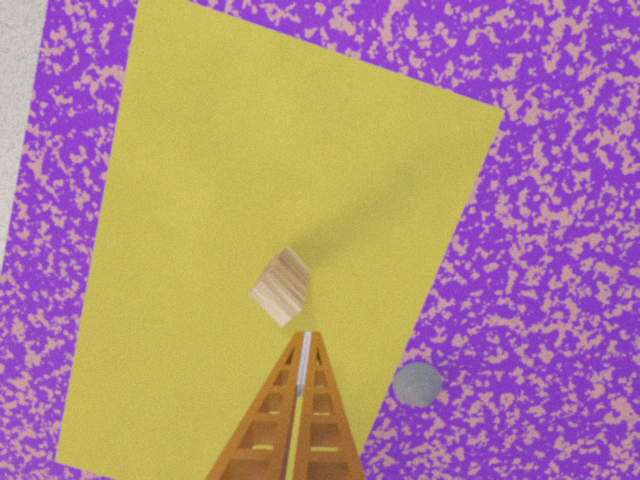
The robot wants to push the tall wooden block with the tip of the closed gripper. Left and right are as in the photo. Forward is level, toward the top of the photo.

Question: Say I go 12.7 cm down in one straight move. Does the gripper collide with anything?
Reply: Yes.
